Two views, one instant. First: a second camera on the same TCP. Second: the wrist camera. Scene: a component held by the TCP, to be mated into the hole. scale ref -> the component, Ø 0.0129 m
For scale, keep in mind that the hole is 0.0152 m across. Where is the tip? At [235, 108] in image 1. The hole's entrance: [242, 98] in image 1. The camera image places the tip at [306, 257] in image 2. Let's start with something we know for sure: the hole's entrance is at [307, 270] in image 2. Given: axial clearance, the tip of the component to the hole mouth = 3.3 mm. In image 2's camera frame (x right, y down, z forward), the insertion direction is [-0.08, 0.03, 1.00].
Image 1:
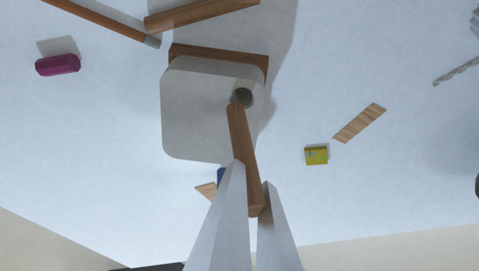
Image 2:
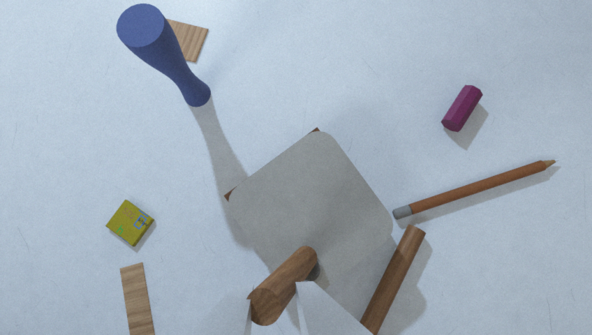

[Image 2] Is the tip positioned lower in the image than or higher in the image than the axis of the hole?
Higher
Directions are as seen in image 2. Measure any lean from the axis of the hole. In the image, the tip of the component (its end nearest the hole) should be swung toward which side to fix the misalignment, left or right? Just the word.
left
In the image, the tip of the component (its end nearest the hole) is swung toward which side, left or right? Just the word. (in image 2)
right
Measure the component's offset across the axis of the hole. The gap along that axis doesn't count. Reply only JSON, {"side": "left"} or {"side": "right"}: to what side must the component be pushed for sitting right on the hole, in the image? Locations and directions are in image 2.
{"side": "right"}
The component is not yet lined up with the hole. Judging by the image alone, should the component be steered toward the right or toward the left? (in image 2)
Toward the right
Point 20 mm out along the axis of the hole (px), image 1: [240, 112]
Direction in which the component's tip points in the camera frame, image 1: [-0.14, -0.71, 0.69]
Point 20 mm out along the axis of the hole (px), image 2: [311, 280]
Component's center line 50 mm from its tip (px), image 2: [284, 281]
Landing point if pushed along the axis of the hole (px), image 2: [305, 256]
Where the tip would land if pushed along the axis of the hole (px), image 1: [235, 106]
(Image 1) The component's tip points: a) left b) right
a
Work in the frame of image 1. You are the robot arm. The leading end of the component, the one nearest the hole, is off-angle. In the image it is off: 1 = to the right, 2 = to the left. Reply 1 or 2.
2
